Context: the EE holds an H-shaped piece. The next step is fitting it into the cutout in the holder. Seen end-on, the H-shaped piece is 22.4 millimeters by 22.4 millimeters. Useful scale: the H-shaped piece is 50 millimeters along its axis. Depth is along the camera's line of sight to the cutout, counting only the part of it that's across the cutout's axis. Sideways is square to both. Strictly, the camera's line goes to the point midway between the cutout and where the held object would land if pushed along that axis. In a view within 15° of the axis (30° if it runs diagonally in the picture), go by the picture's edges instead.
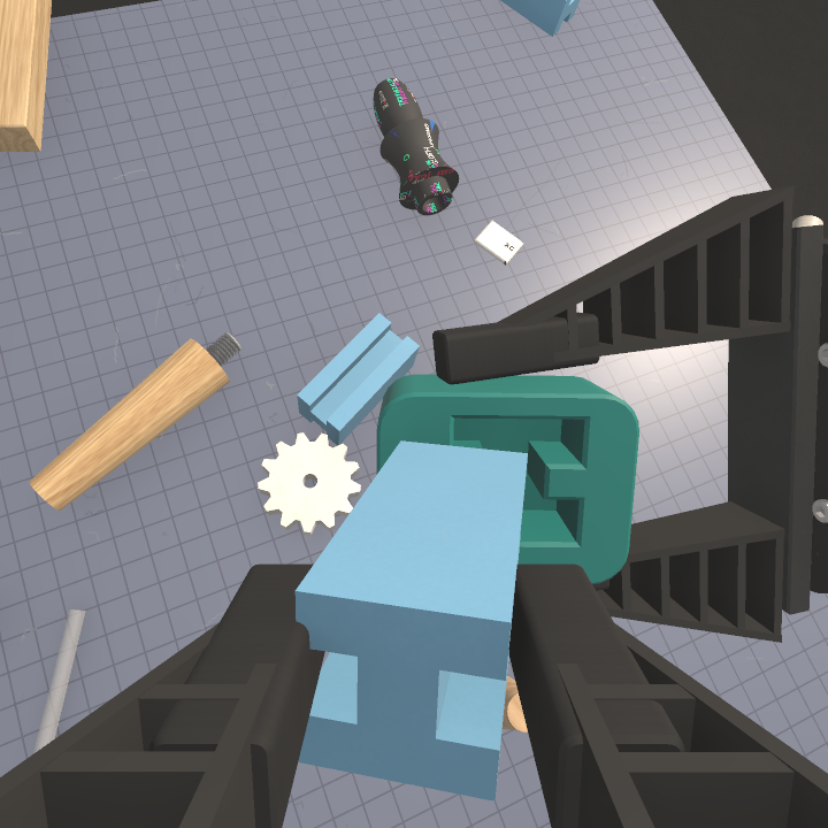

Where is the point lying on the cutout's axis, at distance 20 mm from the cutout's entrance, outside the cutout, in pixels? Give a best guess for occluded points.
(538, 523)
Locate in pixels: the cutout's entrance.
(517, 482)
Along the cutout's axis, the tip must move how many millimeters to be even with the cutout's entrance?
5 mm
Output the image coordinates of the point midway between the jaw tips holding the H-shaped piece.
(416, 603)
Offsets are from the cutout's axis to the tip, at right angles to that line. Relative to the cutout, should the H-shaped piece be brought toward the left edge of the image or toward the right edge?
It should be brought toward the right edge.
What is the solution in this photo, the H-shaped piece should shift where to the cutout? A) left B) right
B
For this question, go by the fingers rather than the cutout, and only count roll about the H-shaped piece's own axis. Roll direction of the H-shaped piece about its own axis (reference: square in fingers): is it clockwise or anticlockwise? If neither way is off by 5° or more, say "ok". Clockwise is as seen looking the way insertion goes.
ok
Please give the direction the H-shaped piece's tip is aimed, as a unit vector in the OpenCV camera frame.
[0.20, -0.28, 0.94]
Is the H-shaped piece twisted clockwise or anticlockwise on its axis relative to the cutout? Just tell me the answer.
Clockwise
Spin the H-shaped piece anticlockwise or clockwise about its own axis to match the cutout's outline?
Anticlockwise
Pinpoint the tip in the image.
(459, 505)
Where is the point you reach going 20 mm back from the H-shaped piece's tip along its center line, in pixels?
(441, 560)
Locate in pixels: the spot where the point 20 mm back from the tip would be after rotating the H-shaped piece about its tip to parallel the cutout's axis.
(470, 552)
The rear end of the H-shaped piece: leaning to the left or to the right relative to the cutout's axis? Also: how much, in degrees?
Left, 13°
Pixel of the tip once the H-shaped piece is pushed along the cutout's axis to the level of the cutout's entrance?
(457, 496)
